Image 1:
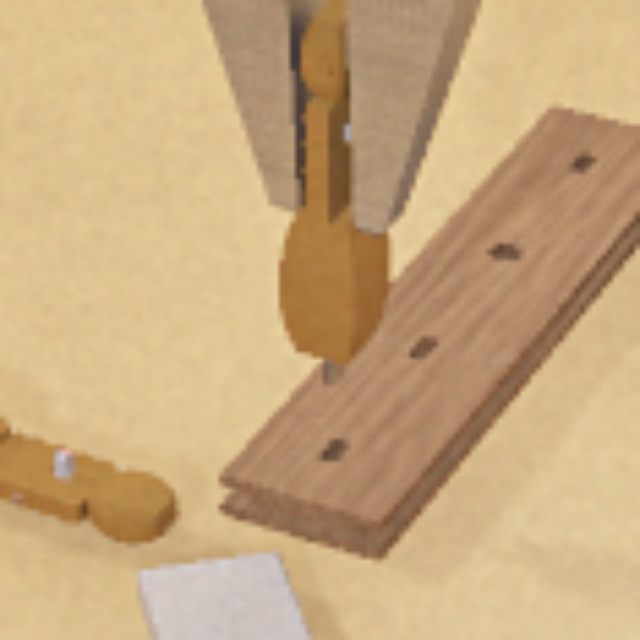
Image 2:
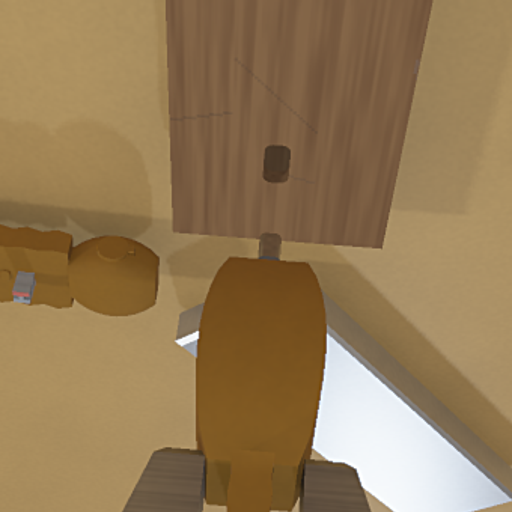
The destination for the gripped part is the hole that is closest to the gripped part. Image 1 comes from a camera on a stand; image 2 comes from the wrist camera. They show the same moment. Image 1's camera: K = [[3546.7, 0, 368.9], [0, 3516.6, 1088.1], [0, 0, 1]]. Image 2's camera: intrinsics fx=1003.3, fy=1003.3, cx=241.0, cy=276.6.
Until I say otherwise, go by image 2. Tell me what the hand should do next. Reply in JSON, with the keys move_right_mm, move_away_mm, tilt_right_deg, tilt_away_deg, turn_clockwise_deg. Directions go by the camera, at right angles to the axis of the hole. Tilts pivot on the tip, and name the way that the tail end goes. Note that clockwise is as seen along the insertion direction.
{"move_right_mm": 0.0, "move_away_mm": 0.0, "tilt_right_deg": 0, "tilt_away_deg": 0, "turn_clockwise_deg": 0}
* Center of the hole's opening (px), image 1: (334, 450)
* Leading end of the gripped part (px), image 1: (334, 375)
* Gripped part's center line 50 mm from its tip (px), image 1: (336, 28)
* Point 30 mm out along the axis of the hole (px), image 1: (335, 256)
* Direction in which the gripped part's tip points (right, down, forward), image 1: [-0.01, 0.71, 0.71]
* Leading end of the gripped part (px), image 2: (269, 248)
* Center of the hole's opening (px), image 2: (276, 164)
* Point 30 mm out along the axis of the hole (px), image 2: (257, 405)
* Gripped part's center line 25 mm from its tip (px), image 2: (251, 477)
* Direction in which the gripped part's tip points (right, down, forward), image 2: [0.08, -0.76, 0.65]
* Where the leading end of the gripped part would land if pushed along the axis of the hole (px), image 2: (276, 164)
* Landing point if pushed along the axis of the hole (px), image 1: (334, 450)
